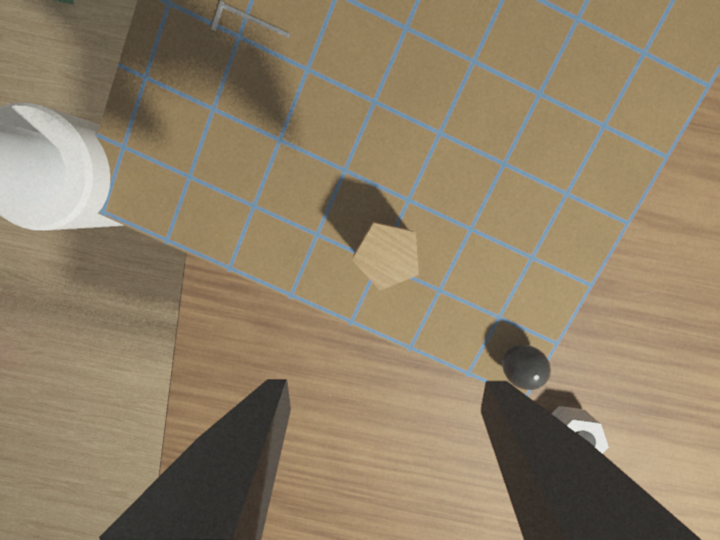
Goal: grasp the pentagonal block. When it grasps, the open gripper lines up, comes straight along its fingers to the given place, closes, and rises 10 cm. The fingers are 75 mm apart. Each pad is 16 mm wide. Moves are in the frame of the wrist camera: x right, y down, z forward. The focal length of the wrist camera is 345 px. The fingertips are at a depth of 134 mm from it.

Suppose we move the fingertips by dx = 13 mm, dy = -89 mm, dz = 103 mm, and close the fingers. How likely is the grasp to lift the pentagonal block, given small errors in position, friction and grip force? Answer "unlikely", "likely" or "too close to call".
unlikely

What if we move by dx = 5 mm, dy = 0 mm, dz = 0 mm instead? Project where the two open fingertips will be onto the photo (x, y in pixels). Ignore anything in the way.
(302, 394) and (495, 395)

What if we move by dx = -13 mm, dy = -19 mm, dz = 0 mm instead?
(256, 345) and (450, 346)

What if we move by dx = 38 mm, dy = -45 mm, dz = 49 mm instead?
(379, 276) and (521, 276)

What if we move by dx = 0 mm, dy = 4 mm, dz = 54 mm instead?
(309, 365) and (447, 366)

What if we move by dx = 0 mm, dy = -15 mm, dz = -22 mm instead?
(275, 372) and (507, 374)

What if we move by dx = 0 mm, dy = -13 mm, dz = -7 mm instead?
(284, 365) and (489, 366)

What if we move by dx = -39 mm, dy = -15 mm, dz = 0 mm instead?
(190, 355) and (382, 356)
